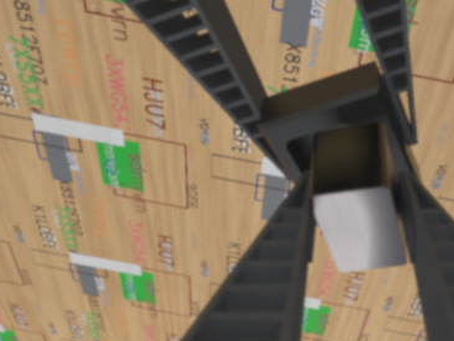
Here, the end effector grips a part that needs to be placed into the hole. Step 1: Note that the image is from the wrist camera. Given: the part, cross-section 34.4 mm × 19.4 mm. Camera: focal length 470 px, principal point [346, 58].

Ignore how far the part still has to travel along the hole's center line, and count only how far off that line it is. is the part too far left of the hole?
no

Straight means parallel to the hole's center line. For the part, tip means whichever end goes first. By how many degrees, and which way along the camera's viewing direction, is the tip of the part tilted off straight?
6° toward the camera

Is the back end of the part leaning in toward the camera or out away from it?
away

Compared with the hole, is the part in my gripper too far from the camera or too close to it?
It's too close to the camera.

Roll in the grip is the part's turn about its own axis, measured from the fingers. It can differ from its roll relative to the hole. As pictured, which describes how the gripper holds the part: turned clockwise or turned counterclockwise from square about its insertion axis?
It's held turned counterclockwise from square.

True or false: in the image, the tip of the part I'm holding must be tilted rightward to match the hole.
False

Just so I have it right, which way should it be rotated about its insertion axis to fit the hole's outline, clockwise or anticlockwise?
Anticlockwise
